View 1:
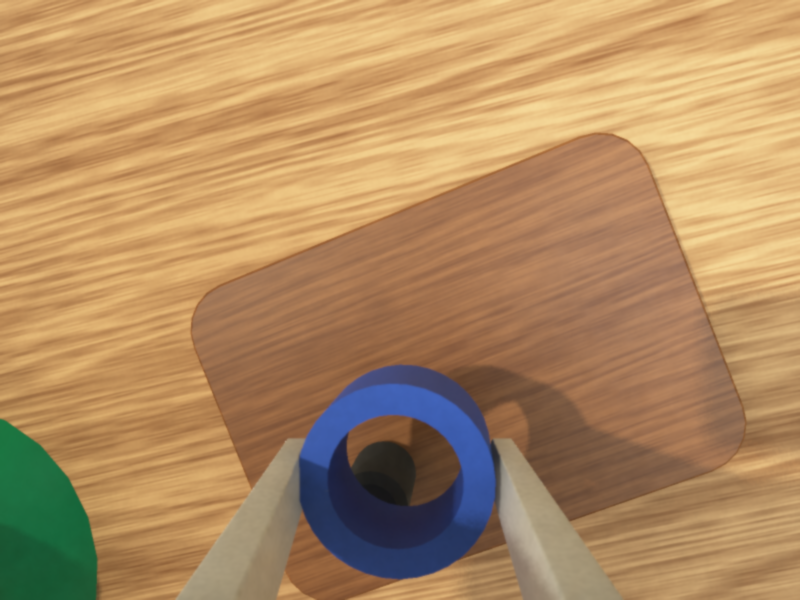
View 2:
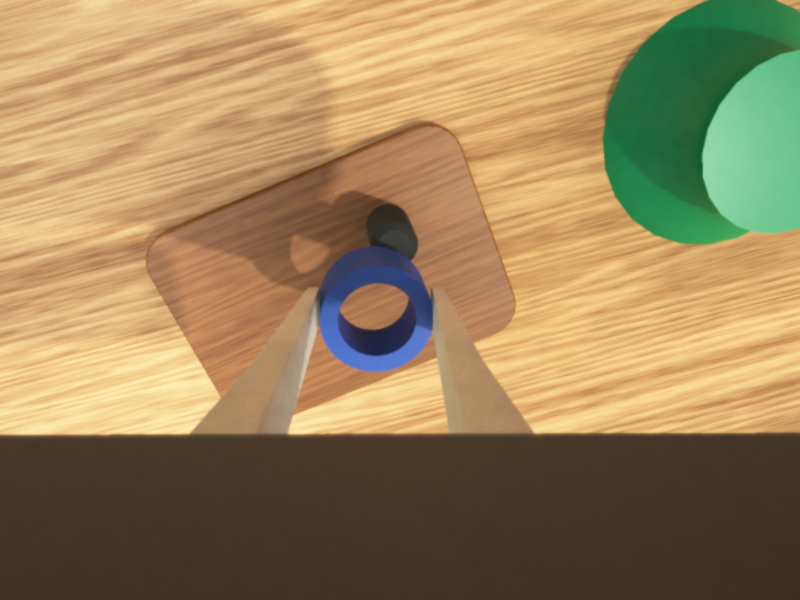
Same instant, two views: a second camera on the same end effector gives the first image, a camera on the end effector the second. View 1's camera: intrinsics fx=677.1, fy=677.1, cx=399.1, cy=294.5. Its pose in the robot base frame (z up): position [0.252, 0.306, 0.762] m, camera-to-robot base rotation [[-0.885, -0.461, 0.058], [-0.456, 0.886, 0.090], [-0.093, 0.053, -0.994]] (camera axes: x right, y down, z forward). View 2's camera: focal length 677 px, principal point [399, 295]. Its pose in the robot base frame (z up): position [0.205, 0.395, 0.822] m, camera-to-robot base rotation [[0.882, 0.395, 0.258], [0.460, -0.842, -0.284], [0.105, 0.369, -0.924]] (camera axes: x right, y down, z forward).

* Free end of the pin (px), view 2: [395, 247]

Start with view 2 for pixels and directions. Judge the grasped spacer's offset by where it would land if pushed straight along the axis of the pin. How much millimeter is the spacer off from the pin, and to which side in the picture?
9.2 mm to the left

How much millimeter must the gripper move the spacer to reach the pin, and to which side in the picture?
9.2 mm to the right

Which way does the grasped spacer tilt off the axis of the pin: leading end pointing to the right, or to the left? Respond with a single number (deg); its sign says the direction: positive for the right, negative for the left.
0
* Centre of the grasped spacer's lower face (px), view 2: [372, 296]
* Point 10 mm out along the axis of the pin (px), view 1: [361, 533]
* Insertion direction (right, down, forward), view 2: [-0.11, -0.37, 0.92]
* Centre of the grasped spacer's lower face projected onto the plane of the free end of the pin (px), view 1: [406, 441]
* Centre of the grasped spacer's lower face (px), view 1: [404, 448]
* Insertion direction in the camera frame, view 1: [0.09, -0.05, 0.99]
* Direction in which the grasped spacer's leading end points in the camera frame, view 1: [0.09, -0.06, 0.99]

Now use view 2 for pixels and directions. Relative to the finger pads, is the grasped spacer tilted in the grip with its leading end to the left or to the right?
Left
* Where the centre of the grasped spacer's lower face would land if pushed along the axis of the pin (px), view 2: [371, 290]
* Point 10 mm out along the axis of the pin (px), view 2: [398, 258]

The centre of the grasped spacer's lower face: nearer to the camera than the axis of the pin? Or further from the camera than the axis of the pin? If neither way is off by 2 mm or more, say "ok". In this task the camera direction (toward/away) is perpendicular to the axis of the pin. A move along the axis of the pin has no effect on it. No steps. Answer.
Further

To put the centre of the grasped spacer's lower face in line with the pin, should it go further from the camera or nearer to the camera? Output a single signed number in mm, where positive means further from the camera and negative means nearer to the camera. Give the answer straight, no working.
-10.8

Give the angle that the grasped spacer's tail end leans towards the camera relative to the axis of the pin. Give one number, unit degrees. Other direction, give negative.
1

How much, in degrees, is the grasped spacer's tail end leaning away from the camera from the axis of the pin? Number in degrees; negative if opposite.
-1
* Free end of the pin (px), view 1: [370, 511]
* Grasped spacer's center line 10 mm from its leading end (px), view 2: [375, 310]
